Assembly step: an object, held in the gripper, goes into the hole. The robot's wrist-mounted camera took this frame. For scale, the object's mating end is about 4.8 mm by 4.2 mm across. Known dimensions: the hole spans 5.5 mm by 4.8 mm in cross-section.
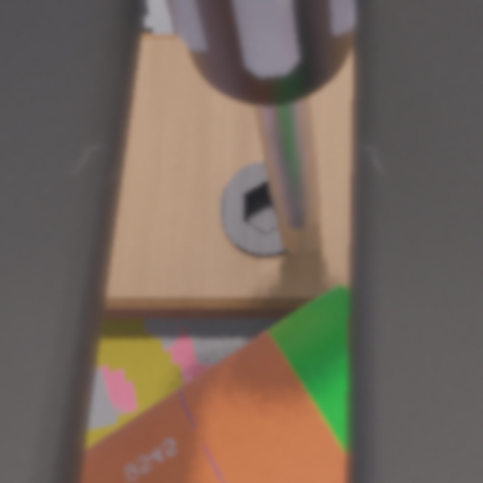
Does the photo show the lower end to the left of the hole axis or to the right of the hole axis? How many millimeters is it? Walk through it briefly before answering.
Lower end at (302, 236), hole at (266, 206)
Gap along the axis ≈ 1.4 mm
Pushed straight in, it lands at (303, 239)
Its miss has a component of 37.1 px right
Scale that way ≈ 9.44 px/mm
Offset = 37.1 / 9.44 = 3.9 mm
Answer: right, 3.9 mm
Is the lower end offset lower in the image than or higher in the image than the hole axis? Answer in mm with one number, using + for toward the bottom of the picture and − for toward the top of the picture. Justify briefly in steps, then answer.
Lower end at (302, 236), hole at (266, 206)
Gap along the axis ≈ 1.4 mm
Pushed straight in, it lands at (303, 239)
Its miss has a component of 32.5 px toward the bottom of the picture
Scale that way ≈ 9.39 px/mm
Offset = 32.5 / 9.39 = 3.5 mm
Answer: +3.5
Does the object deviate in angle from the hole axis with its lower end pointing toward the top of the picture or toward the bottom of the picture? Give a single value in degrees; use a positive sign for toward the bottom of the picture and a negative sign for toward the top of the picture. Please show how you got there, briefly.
Lower end at (302, 236)
50 mm back along its center line: (271, 32)
If it were straight, that would be at (266, 92)
The difference has a component of 61.5 px toward the top of the picture
At about 12.86 px/mm, that's 61.5 / 12.86 = 4.8 mm
Its top leans asin(4.8 / 50) = 6° that way, so its lower end points toward the bottom of the picture
Answer: +6
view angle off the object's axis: 18°
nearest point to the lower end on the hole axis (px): (265, 203)
